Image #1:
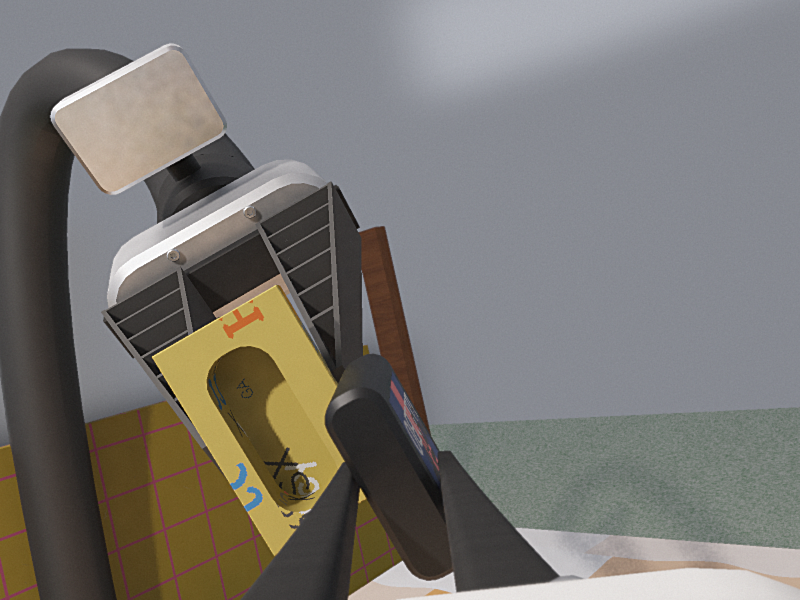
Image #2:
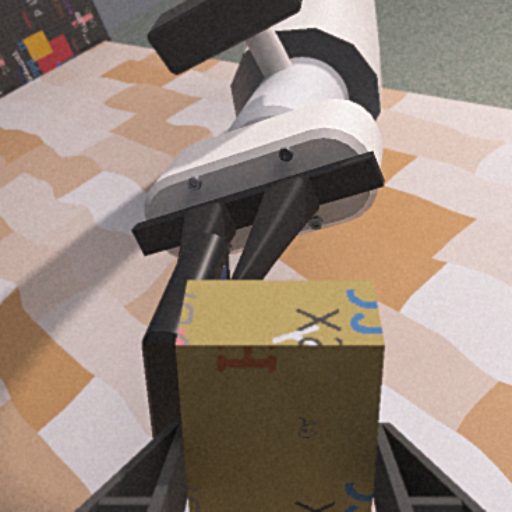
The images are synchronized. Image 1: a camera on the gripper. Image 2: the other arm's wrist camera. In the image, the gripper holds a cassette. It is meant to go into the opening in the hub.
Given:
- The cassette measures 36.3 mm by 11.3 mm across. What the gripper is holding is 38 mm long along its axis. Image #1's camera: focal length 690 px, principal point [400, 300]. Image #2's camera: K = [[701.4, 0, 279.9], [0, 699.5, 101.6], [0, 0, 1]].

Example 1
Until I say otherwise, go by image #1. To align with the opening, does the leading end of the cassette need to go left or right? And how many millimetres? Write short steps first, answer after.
Leading end at [398, 427], opening at [273, 429]
Gap along the axis ≈ 10.9 mm
Pushed straight in, it lands at [393, 418]
Its miss has a component of 120.1 px right
Scale that way ≈ 4.24 px/mm
Offset = 120.1 / 4.24 = 28.3 mm
Final answer: left, 28.3 mm
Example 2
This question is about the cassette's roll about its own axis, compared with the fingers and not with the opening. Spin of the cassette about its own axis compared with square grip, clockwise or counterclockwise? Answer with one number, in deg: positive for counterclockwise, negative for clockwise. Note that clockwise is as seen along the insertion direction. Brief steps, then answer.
Across its leading end, its midline runs from [381, 436] to [414, 418]
Square in the fingers, that would run from [379, 429] to [416, 425]
So it's rolled about 23° counterclockwise
Final answer: +23
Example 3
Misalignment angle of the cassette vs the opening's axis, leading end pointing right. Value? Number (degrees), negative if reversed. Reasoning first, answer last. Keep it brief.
Leading end at [398, 427]
30 mm back along its center line: [396, 471]
If it were straight, that would be at [417, 458]
The difference has a component of 20.0 px left
At about 5.49 px/mm, that's 20.0 / 5.49 = 3.6 mm
Its back end leans asin(3.6 / 30) = 7° that way, so its leading end points right
Final answer: +7
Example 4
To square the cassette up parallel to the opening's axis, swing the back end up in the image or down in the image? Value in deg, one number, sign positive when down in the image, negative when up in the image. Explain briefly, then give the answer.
Leading end at [398, 427]
30 mm back along its center line: [396, 471]
If it were straight, that would be at [417, 458]
The difference has a component of 12.8 px down in the image
At about 5.53 px/mm, that's 12.8 / 5.53 = 2.3 mm
Its back end leans asin(2.3 / 30) = 4° that way, so its leading end points up in the image
Final answer: -4
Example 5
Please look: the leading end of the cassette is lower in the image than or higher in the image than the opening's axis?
higher
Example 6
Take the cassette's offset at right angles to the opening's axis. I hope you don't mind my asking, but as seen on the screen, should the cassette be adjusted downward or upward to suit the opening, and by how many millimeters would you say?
Downward, 1.9 mm
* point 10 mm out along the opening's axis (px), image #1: [270, 438]
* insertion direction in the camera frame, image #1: [-0.12, -0.01, 0.99]
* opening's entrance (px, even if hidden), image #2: [288, 398]
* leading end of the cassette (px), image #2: [170, 401]
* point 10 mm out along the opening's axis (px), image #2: [287, 359]
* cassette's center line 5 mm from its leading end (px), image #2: [176, 383]
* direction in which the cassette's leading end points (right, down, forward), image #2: [-0.14, 0.41, -0.90]
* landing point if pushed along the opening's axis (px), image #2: [162, 444]
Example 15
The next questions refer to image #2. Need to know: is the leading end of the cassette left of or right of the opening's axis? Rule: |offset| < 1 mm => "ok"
left
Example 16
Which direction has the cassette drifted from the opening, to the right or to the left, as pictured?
It has drifted to the left.
